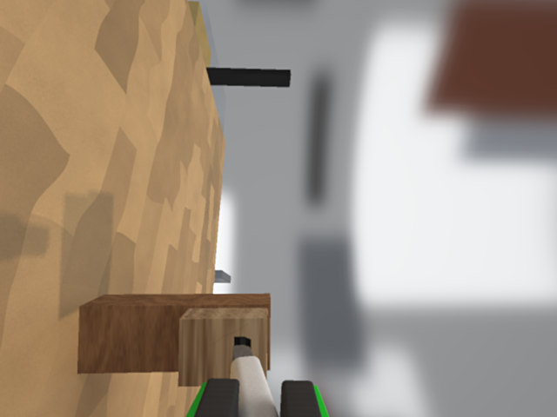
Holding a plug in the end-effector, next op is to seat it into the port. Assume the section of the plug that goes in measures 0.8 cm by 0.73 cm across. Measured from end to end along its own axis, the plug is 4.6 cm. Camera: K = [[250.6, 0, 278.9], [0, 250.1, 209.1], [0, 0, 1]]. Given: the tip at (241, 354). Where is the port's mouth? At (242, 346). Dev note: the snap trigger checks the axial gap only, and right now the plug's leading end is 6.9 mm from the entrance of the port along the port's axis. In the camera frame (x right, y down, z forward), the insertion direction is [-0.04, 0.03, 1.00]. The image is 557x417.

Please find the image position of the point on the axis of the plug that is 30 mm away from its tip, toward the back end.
(253, 407)
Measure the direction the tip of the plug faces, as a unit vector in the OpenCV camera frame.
[-0.27, 0.03, 0.96]
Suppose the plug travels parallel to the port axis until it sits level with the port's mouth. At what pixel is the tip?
(242, 345)
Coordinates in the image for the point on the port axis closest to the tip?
(240, 354)
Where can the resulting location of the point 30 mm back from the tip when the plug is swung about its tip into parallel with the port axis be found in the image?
(229, 409)
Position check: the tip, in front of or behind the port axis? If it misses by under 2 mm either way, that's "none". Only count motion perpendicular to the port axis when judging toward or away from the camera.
none
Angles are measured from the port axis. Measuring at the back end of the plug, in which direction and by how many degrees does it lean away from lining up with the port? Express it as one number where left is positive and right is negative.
-13°
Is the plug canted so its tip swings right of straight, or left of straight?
Left
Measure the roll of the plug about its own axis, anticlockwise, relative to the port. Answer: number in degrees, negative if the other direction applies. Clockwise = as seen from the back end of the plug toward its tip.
-3
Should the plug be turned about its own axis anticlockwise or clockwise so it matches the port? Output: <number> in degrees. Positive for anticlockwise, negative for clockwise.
3
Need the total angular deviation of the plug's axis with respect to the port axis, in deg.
13 degrees
